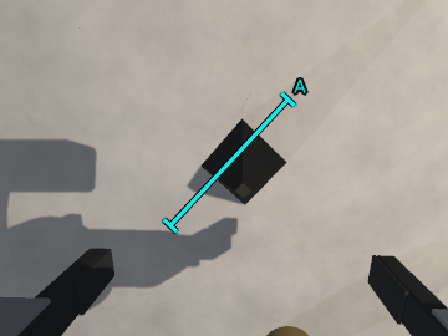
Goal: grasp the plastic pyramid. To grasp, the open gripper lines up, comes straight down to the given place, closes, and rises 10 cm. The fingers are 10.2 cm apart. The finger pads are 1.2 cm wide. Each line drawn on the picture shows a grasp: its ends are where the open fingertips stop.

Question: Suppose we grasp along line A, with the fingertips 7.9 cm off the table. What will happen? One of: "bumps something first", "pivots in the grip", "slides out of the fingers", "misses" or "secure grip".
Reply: misses
